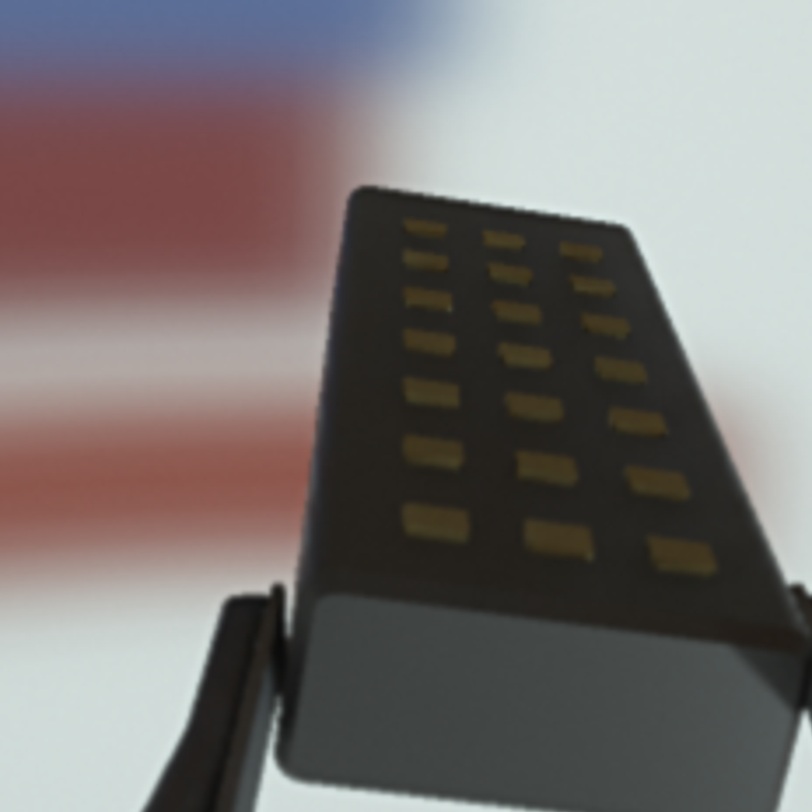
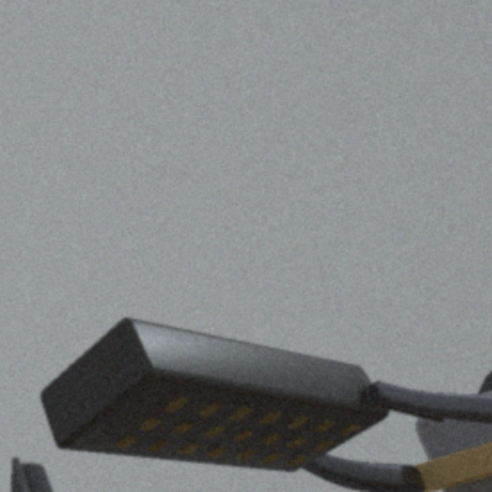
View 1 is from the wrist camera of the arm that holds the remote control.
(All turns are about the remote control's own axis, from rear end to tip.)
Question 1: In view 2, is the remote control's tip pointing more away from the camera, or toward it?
toward

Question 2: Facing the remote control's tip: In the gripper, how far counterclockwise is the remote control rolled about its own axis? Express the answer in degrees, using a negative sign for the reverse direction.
+10

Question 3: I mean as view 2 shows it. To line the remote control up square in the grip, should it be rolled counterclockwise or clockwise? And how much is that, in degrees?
10° clockwise
